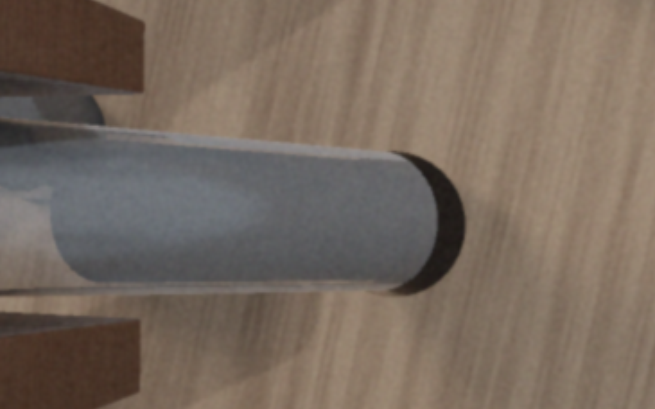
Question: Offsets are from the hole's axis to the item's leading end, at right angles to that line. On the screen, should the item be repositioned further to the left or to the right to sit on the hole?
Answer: It should be repositioned further to the left.

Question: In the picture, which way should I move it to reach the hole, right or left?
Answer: left

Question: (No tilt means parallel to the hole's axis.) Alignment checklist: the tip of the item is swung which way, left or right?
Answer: right

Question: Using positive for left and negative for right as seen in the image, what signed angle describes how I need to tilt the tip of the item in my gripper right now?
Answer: 18°

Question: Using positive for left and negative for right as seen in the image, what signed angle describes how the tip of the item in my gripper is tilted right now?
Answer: -18°
